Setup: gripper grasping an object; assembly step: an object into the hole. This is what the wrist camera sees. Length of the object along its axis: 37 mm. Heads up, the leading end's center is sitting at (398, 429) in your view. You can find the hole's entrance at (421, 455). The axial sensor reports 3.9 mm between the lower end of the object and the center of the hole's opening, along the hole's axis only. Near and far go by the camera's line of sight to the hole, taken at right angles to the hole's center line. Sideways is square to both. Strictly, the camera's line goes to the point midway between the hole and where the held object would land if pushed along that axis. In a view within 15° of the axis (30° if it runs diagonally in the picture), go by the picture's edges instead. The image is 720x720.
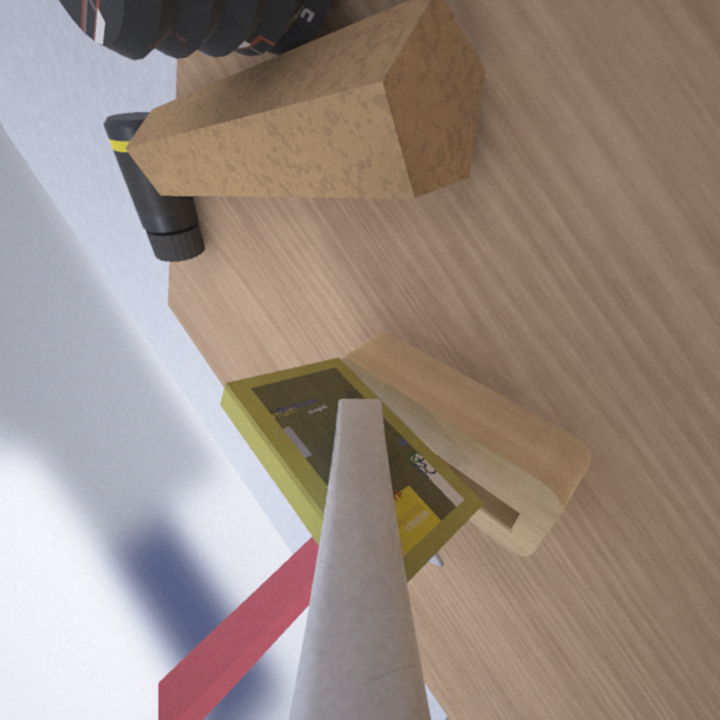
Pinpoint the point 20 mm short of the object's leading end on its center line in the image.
(346, 455)
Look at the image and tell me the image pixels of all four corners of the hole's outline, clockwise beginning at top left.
(351, 395), (519, 514), (510, 530), (352, 413)
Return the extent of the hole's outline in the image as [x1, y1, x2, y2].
[351, 395, 519, 530]
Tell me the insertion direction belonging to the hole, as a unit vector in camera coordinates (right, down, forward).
[0.69, -0.47, 0.54]
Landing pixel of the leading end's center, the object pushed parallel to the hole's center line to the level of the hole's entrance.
(407, 421)
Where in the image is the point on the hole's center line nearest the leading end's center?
(413, 464)
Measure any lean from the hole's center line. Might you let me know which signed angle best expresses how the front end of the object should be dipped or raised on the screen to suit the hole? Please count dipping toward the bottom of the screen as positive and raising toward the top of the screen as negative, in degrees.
-9°
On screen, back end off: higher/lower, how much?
Higher, 9°
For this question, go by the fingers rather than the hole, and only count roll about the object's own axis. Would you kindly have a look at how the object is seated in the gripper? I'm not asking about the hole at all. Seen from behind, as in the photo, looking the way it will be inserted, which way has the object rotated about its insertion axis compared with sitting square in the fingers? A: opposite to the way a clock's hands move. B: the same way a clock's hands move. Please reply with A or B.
B
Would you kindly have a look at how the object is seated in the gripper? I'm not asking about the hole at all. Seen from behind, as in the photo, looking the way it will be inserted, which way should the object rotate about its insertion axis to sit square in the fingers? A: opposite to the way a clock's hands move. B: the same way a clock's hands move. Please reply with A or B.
A
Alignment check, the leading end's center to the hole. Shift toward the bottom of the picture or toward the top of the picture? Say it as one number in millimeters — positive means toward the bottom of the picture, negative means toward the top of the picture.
+9
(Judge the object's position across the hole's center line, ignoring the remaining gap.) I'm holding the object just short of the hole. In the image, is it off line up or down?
up
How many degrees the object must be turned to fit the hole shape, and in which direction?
11° counterclockwise
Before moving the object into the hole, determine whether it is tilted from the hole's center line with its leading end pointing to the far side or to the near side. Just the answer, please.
far side
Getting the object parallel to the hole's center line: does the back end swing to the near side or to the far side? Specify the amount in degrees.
far side, 19°
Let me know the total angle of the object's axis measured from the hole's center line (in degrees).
20°
